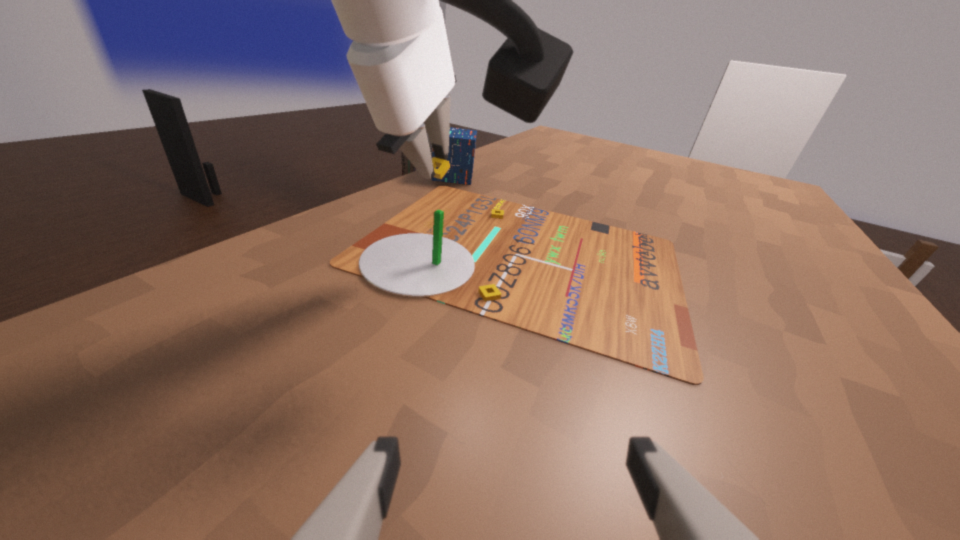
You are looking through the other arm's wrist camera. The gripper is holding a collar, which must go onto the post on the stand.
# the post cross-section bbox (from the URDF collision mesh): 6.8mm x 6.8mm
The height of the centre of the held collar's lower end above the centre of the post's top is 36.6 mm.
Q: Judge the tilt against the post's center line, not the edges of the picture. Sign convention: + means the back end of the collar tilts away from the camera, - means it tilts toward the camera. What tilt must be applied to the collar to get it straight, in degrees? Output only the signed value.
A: +24.1

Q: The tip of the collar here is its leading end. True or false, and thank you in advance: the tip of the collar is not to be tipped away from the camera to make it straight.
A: True

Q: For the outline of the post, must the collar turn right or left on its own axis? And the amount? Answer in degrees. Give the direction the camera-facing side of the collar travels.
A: 0.0°

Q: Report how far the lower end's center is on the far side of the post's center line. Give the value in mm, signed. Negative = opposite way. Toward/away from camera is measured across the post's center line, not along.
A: -0.5

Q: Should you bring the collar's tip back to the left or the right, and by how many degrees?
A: The left, 14.6°

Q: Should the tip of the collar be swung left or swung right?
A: It should be swung left.

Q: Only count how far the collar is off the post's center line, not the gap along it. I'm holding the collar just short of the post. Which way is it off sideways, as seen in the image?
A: Left.
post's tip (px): [439, 210]
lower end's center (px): [437, 170]
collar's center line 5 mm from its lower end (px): [436, 166]
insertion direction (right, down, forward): [-0.11, 0.83, 0.55]
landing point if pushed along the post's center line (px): [436, 210]
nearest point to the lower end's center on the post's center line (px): [441, 170]
